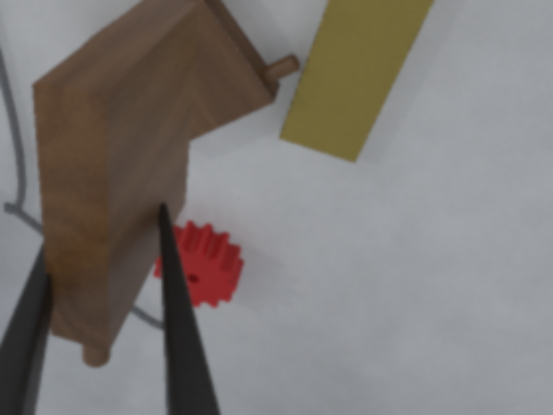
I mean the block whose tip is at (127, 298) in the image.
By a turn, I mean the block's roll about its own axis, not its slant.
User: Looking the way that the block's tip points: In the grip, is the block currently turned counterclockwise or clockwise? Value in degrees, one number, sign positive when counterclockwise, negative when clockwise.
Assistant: -20
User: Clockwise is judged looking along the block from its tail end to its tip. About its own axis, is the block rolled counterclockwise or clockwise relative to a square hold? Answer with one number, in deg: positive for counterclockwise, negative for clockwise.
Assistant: -20
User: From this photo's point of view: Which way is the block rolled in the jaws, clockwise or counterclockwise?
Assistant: clockwise
